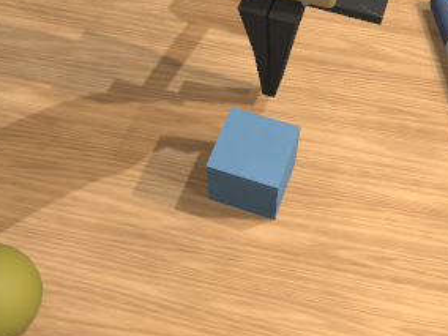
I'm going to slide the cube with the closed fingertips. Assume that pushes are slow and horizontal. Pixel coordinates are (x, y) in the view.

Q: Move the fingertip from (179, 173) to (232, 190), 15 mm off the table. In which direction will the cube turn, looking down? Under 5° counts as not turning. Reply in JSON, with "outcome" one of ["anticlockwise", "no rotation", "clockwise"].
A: {"outcome": "anticlockwise"}
